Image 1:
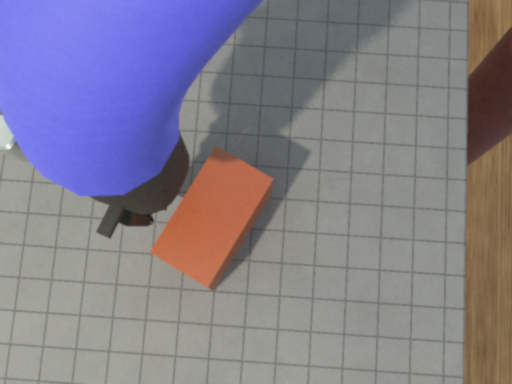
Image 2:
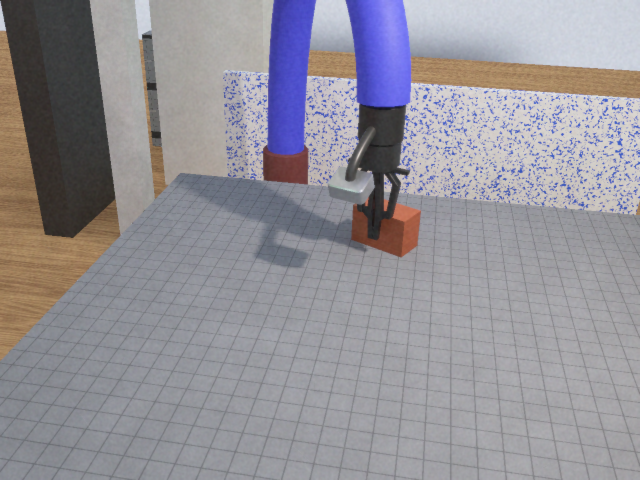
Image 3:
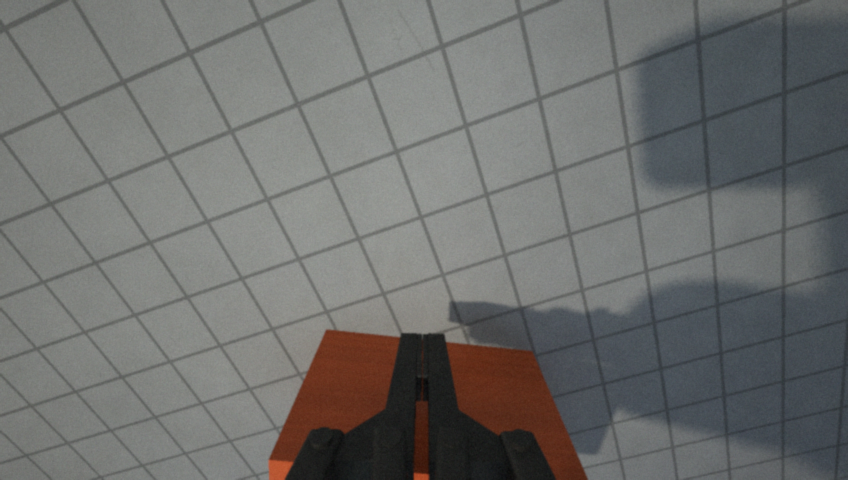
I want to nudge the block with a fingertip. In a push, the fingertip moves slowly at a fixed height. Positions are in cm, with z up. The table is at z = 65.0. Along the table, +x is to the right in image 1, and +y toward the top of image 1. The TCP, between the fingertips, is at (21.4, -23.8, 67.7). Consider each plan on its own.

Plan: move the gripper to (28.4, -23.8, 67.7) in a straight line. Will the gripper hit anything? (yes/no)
yes

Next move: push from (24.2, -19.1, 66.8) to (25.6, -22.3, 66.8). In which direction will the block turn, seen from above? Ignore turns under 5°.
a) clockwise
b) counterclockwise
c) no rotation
a

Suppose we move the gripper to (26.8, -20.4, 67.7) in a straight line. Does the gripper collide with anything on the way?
Yes.

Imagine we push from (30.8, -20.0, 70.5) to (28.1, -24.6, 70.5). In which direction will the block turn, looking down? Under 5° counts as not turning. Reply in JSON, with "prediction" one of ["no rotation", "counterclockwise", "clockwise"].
{"prediction": "clockwise"}

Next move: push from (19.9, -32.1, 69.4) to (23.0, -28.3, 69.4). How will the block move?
It slides along with almost no turn.

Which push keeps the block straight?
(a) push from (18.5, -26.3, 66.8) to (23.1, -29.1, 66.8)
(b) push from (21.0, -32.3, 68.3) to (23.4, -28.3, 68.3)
(b)
